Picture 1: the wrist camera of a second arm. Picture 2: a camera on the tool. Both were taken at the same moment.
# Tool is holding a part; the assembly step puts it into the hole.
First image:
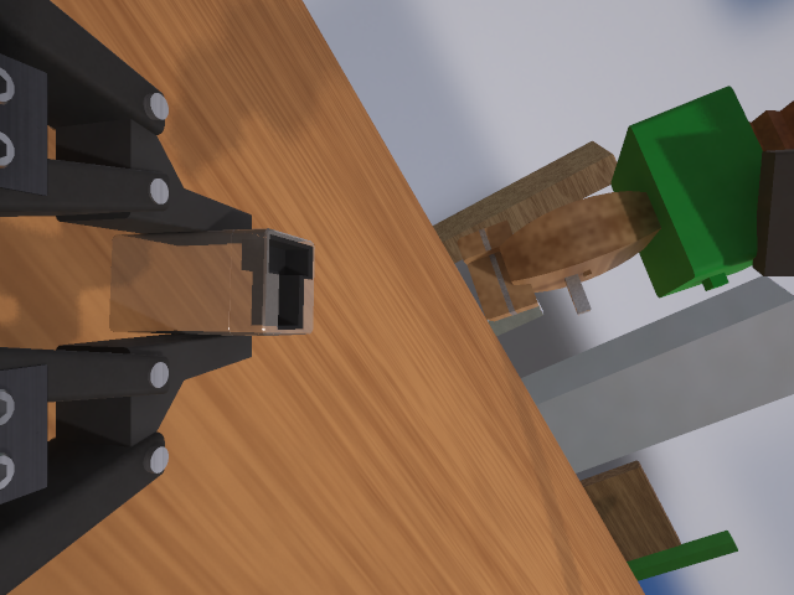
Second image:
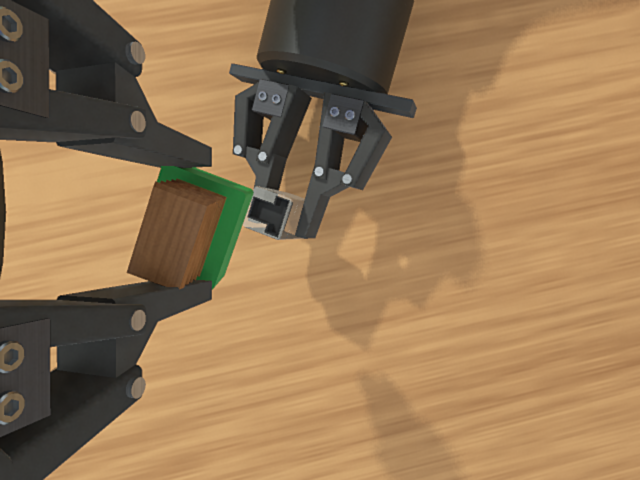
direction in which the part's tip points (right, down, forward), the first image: [-0.91, 0.34, 0.22]
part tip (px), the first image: [475, 284]
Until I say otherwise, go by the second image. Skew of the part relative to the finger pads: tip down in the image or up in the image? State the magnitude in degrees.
up, 9°
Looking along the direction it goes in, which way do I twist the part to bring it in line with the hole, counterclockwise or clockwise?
Twist it 3° counterclockwise.
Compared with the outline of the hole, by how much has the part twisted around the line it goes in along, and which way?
Clockwise, 3°.
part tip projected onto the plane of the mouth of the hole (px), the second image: [266, 213]
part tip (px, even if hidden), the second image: [224, 210]
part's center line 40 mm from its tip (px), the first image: [687, 207]
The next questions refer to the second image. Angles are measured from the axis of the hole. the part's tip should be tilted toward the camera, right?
yes
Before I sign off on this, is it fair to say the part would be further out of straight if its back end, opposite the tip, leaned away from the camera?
No
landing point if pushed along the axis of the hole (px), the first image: [293, 285]
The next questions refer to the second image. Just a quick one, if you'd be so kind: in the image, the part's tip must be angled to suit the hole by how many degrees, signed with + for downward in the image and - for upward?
+8°
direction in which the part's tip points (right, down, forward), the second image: [0.01, -0.18, 0.98]
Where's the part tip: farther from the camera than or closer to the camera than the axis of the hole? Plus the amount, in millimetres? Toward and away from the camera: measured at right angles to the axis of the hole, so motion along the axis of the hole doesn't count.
farther, 0.1 mm
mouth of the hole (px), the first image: [292, 284]
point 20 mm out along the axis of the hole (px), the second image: [247, 211]
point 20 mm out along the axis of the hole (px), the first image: [379, 284]
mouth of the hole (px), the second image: [266, 212]
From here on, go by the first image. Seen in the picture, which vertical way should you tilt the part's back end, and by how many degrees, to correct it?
Down, 20°
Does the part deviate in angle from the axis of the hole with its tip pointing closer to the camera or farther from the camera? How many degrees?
closer, 5°
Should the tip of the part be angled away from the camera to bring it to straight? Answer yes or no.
yes
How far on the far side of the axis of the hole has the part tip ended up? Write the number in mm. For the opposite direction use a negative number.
0.4
